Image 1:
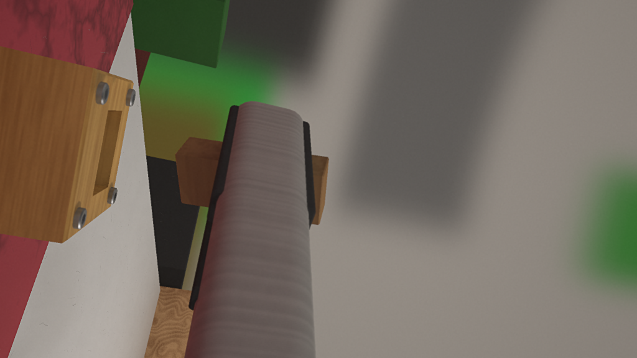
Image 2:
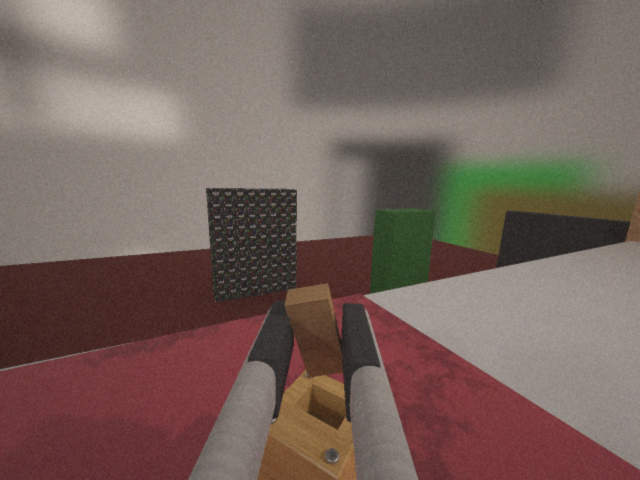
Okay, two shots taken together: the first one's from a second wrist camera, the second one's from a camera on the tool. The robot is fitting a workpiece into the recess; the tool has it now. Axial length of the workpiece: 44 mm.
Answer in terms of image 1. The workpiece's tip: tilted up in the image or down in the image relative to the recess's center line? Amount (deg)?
Down, 3°
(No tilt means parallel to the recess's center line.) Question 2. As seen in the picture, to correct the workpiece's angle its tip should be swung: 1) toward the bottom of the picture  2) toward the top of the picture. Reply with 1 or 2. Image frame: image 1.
2
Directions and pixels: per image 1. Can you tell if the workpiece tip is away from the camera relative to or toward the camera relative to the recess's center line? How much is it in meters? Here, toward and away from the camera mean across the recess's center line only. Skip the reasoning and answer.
Away, 0.0005 m
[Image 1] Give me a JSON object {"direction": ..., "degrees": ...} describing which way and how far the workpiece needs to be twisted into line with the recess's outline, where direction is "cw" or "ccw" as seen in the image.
{"direction": "cw", "degrees": 29}
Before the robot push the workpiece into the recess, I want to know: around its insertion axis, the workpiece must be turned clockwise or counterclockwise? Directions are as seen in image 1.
Clockwise
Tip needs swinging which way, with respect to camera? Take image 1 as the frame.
Toward the camera.
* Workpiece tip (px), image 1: (184, 170)
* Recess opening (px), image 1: (108, 151)
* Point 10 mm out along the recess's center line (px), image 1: (143, 158)
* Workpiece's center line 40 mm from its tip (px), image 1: (312, 189)
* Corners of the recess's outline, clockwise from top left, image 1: (108, 110), (122, 110), (108, 187), (92, 196)
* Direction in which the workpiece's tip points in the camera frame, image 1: [-0.98, -0.15, 0.10]
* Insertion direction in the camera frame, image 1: [-0.96, -0.20, -0.21]
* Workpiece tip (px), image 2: (327, 365)
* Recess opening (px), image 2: (323, 404)
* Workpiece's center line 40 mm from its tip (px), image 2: (308, 300)
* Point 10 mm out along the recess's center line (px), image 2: (324, 387)
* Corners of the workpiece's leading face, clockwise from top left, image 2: (309, 359), (344, 354), (346, 373), (308, 378)
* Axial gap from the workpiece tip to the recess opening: 0.0225 m
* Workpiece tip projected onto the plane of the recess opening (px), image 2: (325, 404)
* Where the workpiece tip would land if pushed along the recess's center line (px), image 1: (107, 154)
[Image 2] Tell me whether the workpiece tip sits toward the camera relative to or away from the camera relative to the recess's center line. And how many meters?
Toward, 0.0001 m
